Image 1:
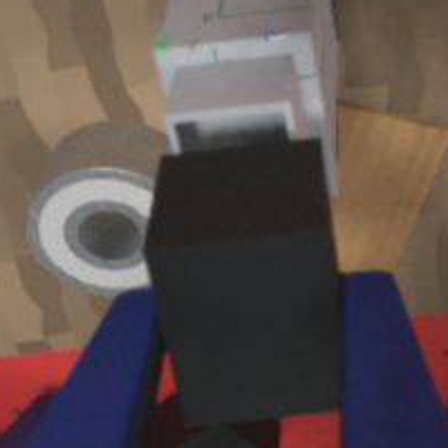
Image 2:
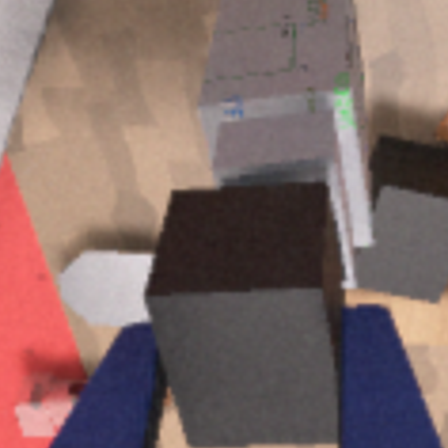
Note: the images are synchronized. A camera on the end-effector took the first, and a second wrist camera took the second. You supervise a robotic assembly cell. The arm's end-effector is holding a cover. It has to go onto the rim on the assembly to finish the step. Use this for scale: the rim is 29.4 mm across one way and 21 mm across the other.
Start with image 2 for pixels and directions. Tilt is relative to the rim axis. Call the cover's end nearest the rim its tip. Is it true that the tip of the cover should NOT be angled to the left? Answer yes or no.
no

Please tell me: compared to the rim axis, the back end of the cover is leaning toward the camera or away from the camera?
Away

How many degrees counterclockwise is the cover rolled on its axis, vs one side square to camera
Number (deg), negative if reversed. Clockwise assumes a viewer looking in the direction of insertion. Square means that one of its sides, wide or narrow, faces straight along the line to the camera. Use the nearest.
+14.1

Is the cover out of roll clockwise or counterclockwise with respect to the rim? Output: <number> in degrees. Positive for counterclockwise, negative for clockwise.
-1.4

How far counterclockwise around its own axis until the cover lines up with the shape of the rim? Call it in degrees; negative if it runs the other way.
+1.4

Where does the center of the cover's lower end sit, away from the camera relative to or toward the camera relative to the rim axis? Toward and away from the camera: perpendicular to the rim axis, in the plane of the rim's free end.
Toward

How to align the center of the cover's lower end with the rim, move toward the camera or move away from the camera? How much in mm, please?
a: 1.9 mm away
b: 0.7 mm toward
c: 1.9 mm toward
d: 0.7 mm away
a
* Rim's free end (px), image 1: [242, 179]
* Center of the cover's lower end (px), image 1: [256, 231]
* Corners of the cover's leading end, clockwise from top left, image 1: [160, 154], [321, 135], [344, 302], [197, 318]
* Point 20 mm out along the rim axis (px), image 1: [232, 261]
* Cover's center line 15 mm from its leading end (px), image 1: [253, 295]
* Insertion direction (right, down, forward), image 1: [0.02, -0.49, 0.87]
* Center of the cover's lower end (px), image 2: [265, 261]
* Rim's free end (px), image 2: [285, 231]
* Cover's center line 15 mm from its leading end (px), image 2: [255, 331]
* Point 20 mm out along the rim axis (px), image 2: [281, 312]
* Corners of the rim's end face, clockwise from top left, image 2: [211, 170], [333, 156], [355, 288], [242, 299]
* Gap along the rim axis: 10.6 mm
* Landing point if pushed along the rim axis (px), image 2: [268, 221]
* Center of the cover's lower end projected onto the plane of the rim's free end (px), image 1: [260, 189]

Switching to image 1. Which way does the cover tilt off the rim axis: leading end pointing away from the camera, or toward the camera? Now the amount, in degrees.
3.6 deg away

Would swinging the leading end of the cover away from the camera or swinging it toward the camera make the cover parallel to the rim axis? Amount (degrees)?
3.6 deg toward

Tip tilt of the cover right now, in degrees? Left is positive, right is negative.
+1.9°

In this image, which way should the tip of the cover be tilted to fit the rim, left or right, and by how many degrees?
Right, 1.9 degrees
